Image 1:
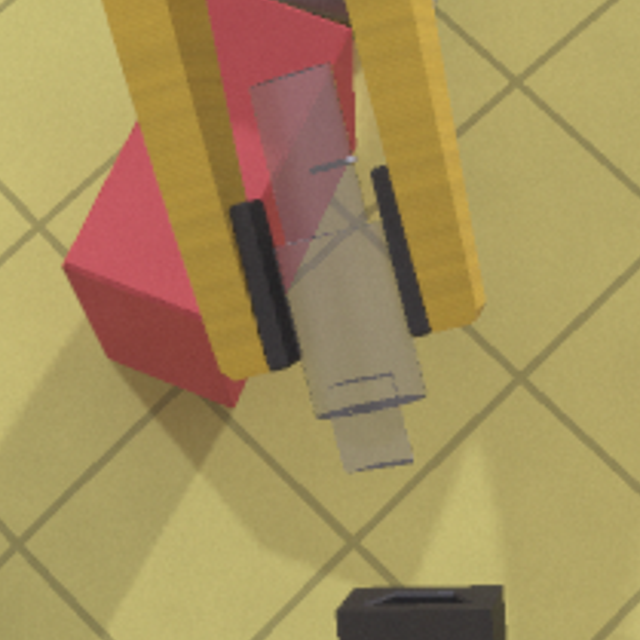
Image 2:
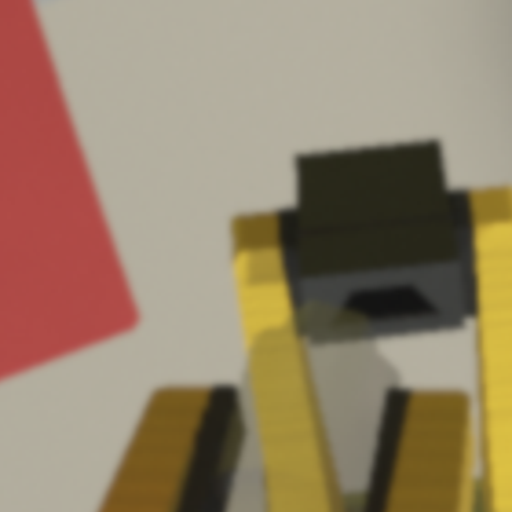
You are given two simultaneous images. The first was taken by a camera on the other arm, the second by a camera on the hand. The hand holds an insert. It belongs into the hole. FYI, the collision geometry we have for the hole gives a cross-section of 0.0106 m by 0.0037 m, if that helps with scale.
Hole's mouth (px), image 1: (420, 597)
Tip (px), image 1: (386, 464)
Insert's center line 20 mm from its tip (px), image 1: (338, 280)
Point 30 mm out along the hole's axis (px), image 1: (401, 302)
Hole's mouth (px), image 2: (383, 304)
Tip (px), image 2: (336, 318)
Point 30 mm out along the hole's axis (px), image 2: (406, 508)
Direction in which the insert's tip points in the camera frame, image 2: [0.01, -0.55, 0.83]
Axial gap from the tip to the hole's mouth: 12.2 mm
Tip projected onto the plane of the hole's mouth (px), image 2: (331, 242)
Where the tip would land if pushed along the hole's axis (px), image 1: (394, 576)
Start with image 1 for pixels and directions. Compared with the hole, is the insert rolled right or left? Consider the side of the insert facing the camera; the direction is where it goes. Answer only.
Left
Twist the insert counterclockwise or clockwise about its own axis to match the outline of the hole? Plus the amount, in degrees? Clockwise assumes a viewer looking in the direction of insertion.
21.3° counterclockwise
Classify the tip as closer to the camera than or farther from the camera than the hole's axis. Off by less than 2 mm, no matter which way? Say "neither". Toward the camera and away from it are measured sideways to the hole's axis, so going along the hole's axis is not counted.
Farther
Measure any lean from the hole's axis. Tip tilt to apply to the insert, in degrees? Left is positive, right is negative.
+10.9°
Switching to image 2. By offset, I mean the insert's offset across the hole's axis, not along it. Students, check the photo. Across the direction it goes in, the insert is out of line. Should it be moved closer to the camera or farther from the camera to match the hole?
Farther
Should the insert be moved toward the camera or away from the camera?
away from the camera
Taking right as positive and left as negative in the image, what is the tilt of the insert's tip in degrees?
10.9°
